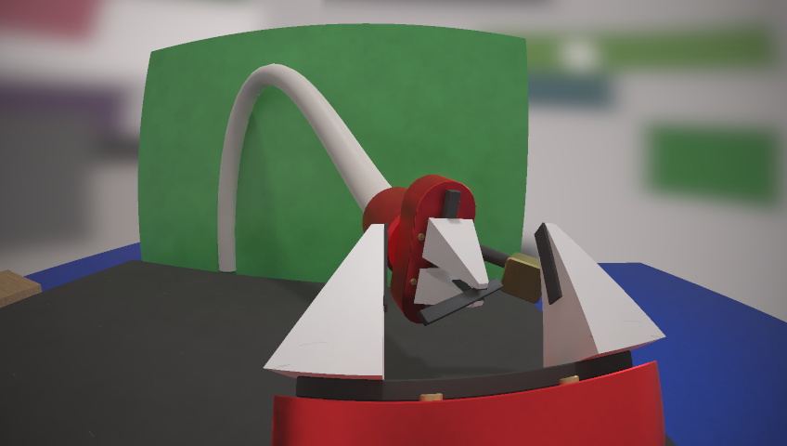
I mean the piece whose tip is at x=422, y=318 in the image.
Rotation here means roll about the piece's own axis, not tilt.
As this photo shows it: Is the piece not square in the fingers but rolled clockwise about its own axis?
Yes
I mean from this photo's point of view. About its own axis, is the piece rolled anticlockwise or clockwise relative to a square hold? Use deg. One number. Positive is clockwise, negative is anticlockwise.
29
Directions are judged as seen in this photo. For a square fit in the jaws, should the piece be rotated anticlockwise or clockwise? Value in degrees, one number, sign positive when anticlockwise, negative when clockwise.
29
